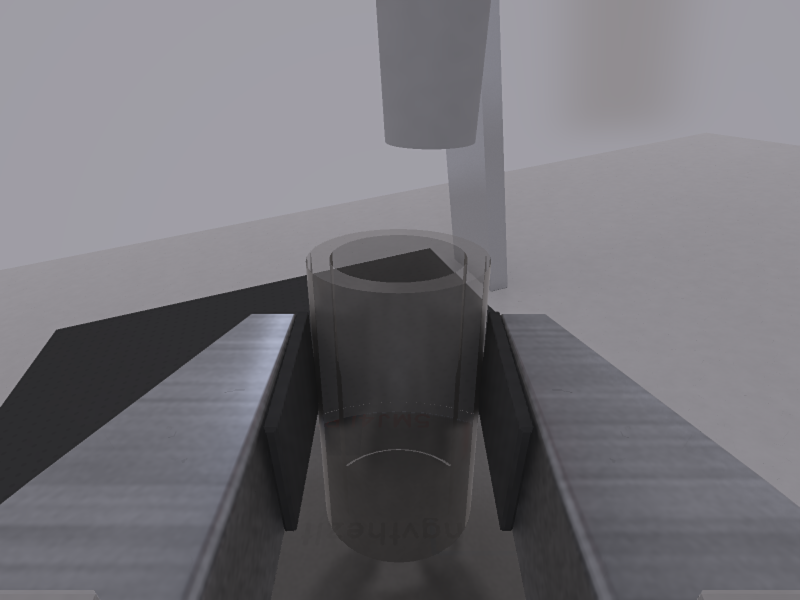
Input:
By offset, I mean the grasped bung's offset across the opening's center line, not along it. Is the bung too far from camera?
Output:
Yes

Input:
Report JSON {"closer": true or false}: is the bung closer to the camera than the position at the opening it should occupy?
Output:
{"closer": false}

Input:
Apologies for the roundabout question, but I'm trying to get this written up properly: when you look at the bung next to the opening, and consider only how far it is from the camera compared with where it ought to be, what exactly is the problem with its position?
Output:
It's too far from the camera

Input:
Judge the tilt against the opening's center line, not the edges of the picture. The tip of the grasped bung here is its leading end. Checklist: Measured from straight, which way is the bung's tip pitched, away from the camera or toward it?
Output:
The tip is pitched 1.5° away from the camera.

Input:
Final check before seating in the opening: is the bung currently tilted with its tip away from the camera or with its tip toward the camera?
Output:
It is tilted with its tip 1.5° away from the camera.

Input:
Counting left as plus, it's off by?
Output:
-5 mm

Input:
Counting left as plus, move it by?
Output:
5 mm

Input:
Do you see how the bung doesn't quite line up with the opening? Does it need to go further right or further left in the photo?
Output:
It needs to go further left.
